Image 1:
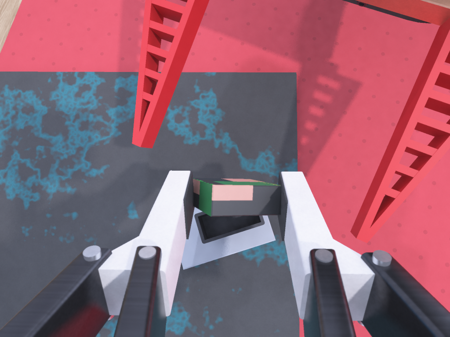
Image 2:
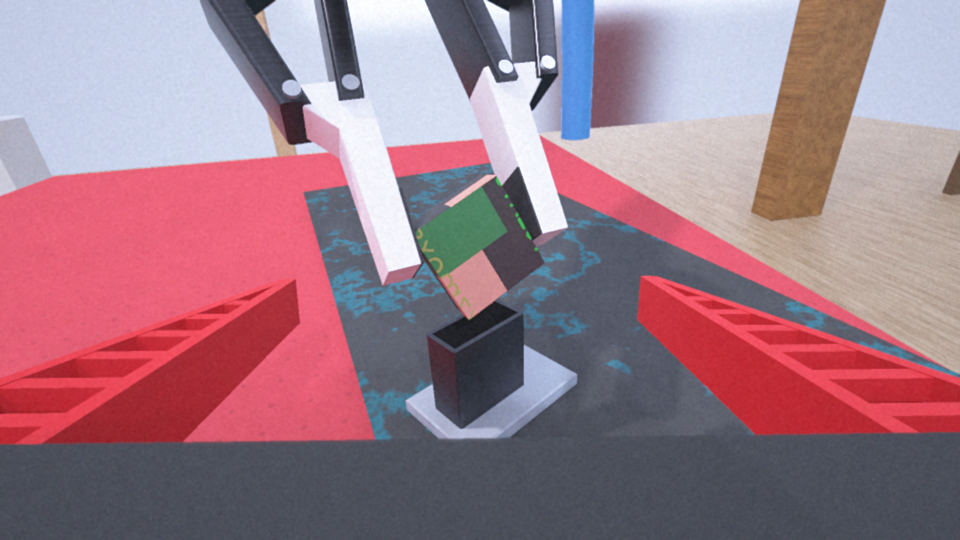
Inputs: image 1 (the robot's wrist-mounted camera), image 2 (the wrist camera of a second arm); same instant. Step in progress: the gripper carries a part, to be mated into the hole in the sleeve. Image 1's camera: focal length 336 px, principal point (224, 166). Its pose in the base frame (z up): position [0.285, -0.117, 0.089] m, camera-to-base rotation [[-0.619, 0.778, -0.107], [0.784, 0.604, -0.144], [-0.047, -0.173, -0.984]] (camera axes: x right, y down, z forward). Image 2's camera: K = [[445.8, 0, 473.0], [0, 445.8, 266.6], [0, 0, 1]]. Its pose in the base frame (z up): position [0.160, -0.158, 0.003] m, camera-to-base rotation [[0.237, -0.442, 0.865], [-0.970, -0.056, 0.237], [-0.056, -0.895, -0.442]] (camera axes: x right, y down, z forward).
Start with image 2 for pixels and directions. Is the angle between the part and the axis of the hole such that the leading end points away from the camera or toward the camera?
Toward

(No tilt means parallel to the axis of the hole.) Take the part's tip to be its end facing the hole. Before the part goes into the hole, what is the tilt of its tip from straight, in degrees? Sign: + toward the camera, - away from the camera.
+1.5°

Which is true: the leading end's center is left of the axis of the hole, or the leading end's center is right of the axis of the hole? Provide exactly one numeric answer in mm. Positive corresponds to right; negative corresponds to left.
8

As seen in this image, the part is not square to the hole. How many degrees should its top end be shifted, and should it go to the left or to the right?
26.7 degrees, to the right

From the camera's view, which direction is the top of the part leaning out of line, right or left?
Left

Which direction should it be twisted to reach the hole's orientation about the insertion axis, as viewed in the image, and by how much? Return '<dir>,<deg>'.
counterclockwise,18.3

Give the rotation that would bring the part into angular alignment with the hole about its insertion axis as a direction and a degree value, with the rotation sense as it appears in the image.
anticlockwise 18.3 deg

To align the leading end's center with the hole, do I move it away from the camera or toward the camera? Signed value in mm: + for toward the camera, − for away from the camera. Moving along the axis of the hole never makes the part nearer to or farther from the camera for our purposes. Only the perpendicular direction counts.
-10

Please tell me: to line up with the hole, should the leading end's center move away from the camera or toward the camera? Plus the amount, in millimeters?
Away, 10 mm

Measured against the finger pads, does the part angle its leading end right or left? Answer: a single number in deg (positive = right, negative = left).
22.8
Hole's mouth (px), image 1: (229, 219)
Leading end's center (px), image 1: (220, 190)
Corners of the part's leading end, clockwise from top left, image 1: (189, 177), (249, 178), (248, 202), (188, 203)
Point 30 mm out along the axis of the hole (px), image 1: (226, 218)
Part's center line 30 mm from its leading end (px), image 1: (247, 200)
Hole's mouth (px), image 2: (476, 322)
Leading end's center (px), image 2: (500, 286)
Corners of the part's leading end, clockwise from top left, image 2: (457, 309), (528, 256), (545, 263), (469, 320)
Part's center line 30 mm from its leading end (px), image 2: (449, 204)
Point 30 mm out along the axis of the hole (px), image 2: (471, 243)
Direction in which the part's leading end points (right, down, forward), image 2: [0.50, 0.79, 0.36]
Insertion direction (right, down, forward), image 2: [0.06, 0.90, 0.44]
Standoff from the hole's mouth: 19 mm
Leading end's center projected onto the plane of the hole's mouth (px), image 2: (502, 338)
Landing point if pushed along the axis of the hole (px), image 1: (222, 194)
